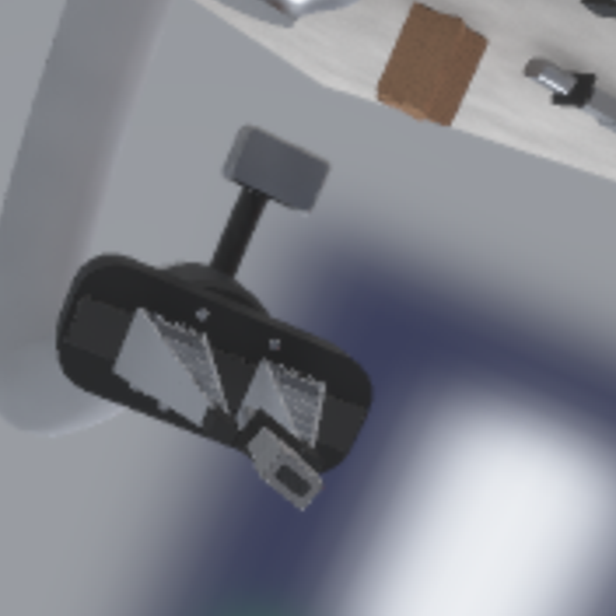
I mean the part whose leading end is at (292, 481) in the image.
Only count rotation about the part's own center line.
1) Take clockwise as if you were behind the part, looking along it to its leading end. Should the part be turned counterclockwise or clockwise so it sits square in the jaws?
clockwise
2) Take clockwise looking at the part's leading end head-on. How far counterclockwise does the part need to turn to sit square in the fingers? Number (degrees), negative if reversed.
17.1
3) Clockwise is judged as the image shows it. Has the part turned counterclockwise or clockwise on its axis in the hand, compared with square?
clockwise
